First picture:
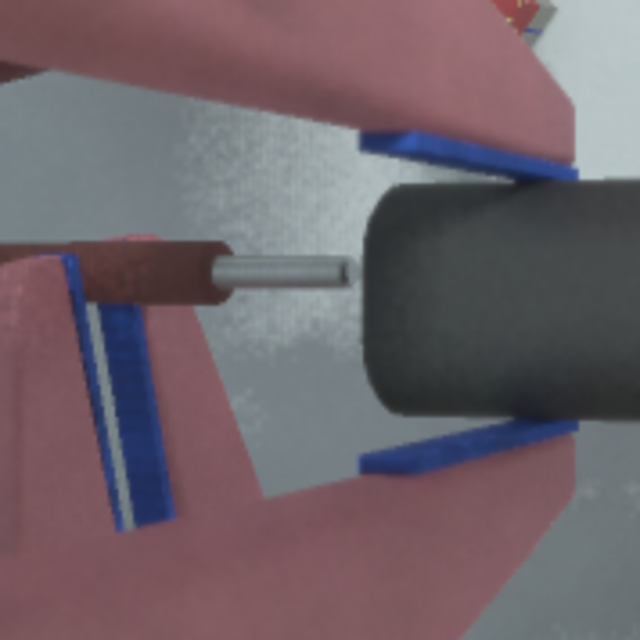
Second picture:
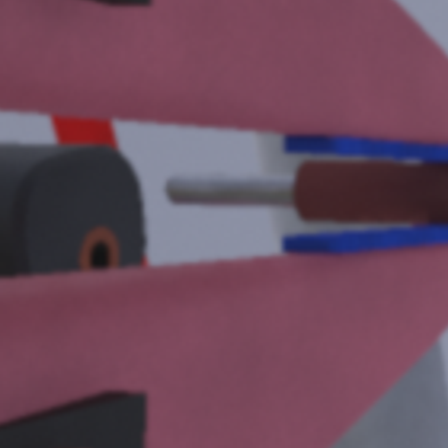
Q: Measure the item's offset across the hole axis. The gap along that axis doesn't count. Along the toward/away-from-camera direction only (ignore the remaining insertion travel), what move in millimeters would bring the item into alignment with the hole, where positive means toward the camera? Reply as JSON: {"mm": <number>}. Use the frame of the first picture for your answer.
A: {"mm": 9}
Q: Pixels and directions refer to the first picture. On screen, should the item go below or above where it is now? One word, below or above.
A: below
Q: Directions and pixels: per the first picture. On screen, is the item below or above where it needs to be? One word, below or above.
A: above
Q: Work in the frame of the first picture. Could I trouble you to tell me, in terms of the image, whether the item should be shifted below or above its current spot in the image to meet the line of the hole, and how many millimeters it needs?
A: Below, 2 mm
